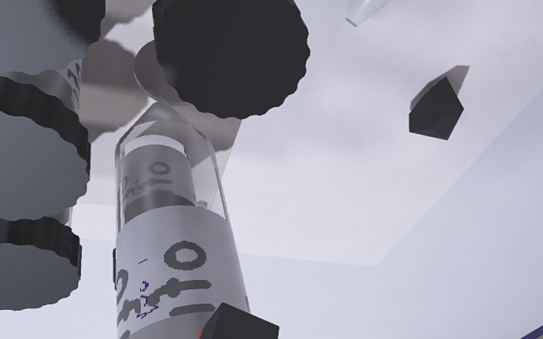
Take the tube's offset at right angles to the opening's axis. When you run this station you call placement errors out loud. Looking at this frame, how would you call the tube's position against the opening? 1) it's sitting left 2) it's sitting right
1

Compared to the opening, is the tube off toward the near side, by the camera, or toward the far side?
Toward the near side, 2.8 mm.

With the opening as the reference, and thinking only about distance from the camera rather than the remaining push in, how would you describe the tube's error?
Closer to the camera than the target
